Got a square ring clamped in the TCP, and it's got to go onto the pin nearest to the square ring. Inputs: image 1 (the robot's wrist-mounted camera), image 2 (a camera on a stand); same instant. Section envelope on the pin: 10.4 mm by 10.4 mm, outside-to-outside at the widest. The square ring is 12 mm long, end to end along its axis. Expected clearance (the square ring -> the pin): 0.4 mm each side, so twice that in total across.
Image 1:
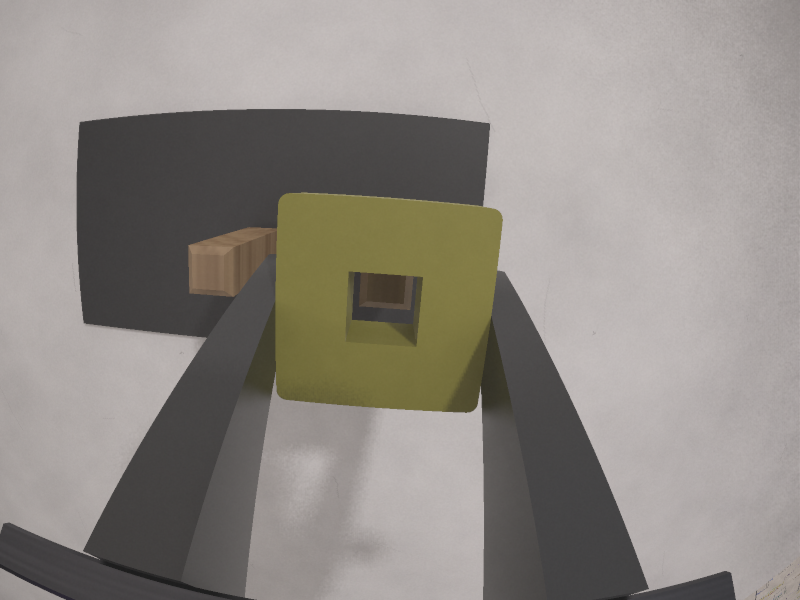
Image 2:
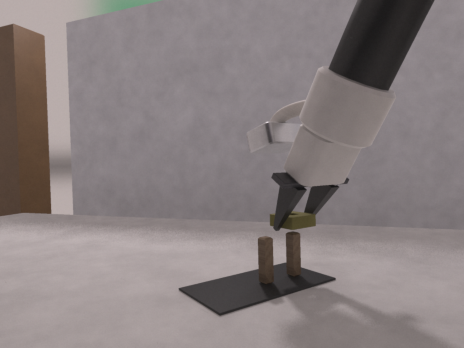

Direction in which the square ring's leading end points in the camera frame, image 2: [0.03, 1.00, 0.03]
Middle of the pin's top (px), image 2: [292, 232]
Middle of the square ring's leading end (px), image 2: [292, 225]
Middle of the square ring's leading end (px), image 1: [384, 292]
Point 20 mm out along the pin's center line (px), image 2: [292, 212]
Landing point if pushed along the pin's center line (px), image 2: [292, 232]
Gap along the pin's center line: 6.6 mm
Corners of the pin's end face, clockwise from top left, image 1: [368, 264], [406, 267], [403, 304], [366, 301]
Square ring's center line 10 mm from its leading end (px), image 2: [292, 216]
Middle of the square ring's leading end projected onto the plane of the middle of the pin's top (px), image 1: [385, 284]
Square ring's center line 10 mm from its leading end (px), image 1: [383, 306]
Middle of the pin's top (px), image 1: [386, 284]
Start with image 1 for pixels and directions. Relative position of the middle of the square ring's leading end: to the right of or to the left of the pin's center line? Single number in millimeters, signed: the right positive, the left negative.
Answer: -0.2
